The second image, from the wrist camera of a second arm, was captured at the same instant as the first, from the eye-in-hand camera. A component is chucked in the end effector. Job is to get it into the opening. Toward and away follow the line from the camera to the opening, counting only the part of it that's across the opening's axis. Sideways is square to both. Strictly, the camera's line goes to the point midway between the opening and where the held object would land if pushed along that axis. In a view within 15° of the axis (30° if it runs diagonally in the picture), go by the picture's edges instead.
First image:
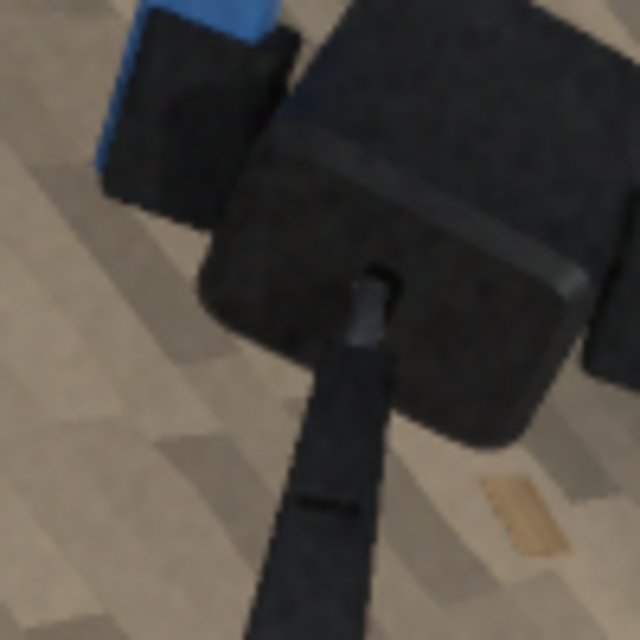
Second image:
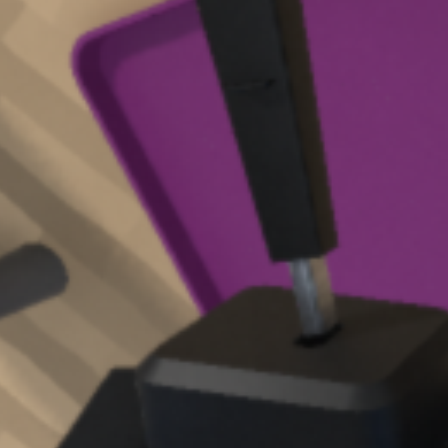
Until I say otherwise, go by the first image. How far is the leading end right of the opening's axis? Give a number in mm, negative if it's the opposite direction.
0
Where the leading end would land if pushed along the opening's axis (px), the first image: (372, 296)
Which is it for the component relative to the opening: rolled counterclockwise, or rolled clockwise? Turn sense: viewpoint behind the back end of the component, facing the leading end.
Counterclockwise
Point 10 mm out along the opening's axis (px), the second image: (308, 234)
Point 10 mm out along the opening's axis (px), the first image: (335, 371)
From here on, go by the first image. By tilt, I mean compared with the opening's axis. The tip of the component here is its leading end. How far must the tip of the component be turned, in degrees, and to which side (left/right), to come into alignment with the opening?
11 degrees, right
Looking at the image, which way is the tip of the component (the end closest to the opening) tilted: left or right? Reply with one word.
left
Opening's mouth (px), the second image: (318, 334)
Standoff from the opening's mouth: 1 mm
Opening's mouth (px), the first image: (375, 296)
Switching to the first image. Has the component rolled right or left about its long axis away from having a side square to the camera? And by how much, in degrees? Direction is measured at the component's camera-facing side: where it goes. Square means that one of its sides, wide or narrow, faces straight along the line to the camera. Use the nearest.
Hard to tell from this view: probably between 5° left and 25° right. A closer look or another angle would help.
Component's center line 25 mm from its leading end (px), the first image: (320, 564)
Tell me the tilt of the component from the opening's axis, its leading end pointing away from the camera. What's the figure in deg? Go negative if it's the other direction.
-7
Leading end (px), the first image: (369, 300)
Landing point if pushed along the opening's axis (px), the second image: (322, 333)
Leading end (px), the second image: (321, 328)
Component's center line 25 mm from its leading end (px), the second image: (262, 58)
